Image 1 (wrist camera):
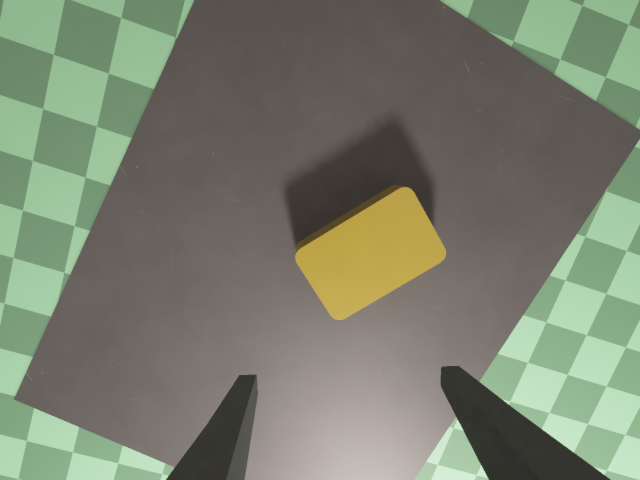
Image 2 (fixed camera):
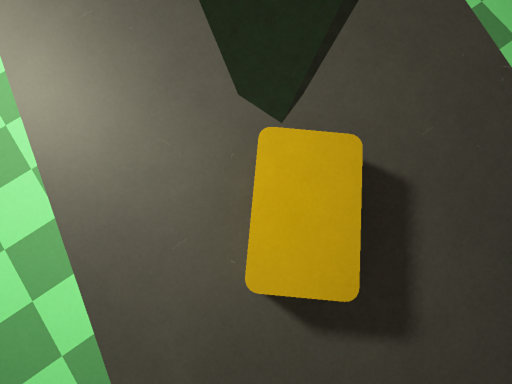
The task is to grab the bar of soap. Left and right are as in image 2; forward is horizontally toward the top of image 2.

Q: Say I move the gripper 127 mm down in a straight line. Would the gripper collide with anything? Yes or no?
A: Yes
